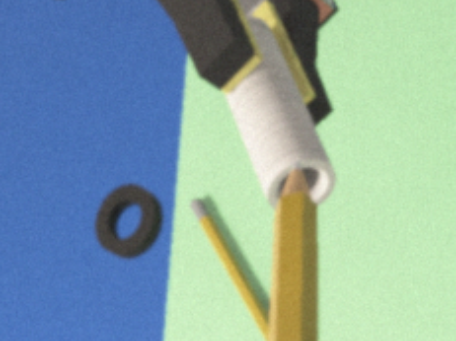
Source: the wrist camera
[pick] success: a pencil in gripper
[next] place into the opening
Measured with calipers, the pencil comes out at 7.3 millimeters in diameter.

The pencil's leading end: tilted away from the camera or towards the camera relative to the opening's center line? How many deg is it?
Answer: away, 16.2°
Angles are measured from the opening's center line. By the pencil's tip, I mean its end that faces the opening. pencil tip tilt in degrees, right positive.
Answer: 13.4
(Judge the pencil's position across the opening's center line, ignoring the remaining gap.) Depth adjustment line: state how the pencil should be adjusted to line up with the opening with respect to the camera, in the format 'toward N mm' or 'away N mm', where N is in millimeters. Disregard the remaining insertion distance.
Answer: away 8.8 mm
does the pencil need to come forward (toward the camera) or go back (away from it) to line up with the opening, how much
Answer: back, 8.8 mm
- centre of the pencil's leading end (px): [296, 163]
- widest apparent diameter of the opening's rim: 47 px
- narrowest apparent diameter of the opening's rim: 31 px
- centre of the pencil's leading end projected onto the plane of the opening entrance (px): [293, 154]
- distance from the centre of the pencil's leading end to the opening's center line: 8.8 mm
